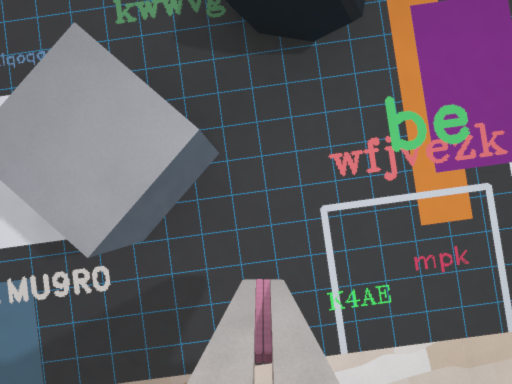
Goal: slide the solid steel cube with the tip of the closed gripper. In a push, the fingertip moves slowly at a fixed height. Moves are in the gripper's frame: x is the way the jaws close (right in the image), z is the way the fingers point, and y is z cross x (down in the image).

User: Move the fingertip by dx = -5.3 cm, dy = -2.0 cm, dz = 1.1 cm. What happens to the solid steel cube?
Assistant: It slides, and turns clockwise by about 15° (seen from above).

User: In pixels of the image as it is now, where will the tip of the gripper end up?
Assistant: [108, 216]

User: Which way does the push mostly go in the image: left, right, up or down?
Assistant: left
